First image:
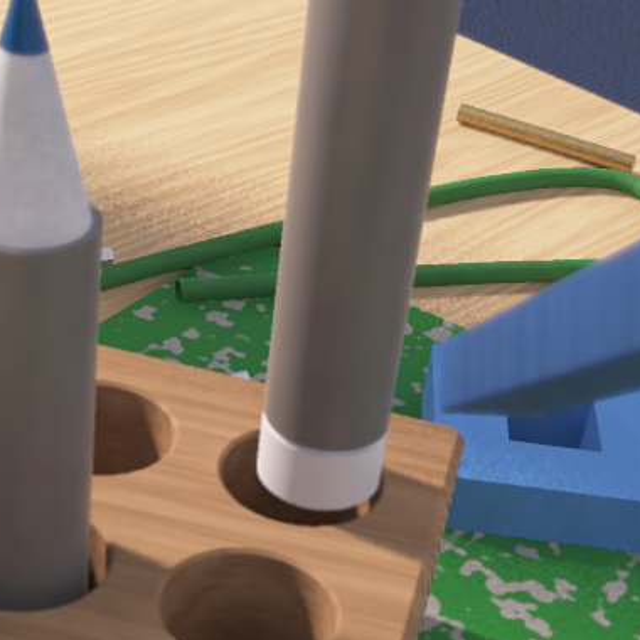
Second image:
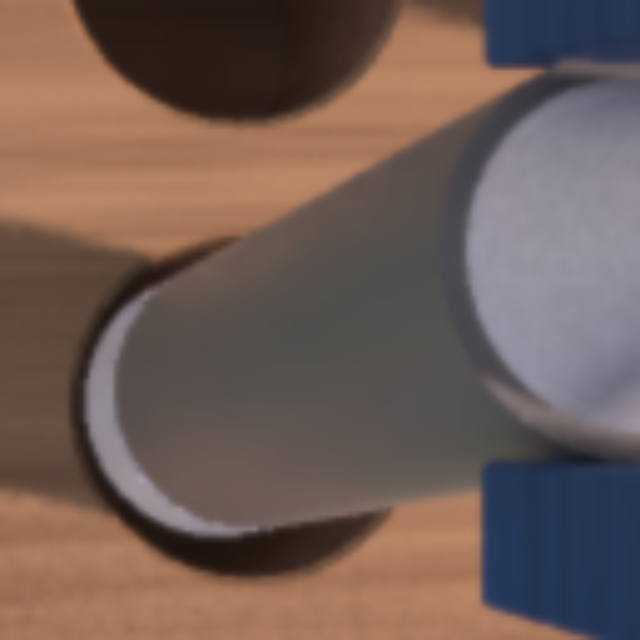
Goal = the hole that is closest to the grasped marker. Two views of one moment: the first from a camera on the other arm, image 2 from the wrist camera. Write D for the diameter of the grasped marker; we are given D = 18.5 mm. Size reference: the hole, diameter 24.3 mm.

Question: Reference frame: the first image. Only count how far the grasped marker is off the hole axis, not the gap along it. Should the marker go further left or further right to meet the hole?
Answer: left
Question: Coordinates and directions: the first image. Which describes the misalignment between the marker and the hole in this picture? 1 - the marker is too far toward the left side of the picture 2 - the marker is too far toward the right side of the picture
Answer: 2
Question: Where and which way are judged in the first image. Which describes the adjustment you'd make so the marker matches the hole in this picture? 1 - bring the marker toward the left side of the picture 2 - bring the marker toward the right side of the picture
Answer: 1
